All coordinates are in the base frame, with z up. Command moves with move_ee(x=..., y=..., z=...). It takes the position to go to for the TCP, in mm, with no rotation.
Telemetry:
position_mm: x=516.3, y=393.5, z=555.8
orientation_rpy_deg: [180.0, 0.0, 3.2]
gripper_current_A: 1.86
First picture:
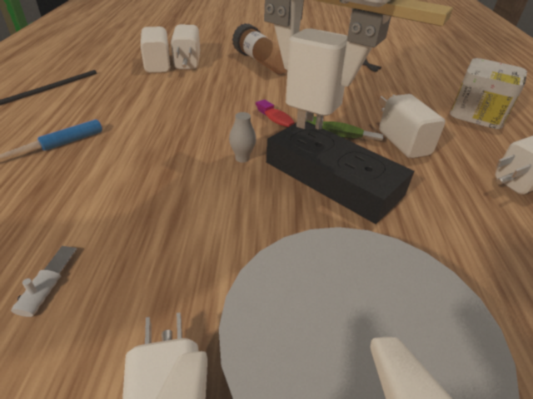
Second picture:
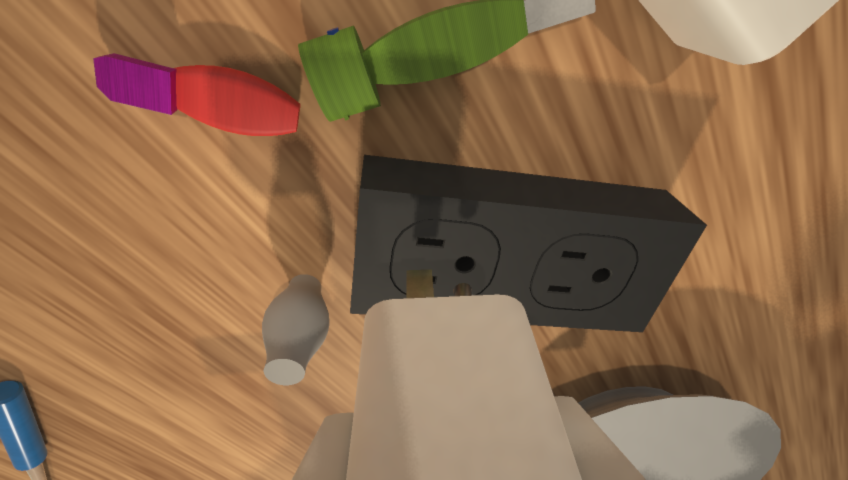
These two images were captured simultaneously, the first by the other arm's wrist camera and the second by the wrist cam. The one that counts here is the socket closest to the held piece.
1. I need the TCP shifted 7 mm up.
move_ee(x=516.3, y=393.5, z=562.8)
